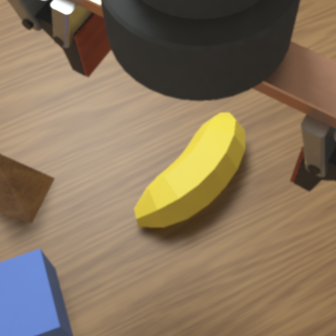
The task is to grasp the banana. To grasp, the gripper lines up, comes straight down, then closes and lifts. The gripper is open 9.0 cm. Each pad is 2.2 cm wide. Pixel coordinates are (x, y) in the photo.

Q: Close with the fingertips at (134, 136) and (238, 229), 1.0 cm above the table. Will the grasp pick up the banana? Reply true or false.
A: true
